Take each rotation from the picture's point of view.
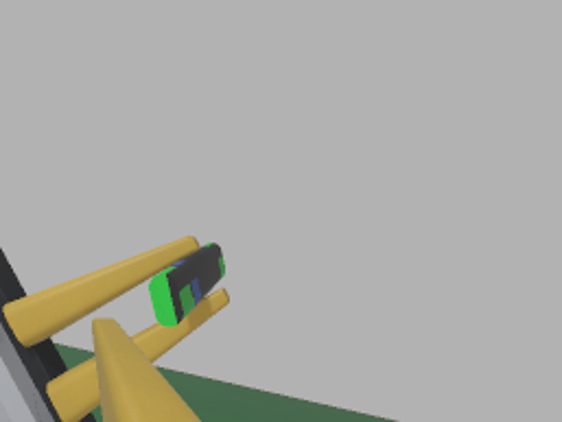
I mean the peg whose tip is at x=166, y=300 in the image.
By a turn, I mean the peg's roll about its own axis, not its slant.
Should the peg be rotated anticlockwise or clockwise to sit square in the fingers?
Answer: Anticlockwise
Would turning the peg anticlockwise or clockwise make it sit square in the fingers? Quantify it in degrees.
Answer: Anticlockwise, 17.9°
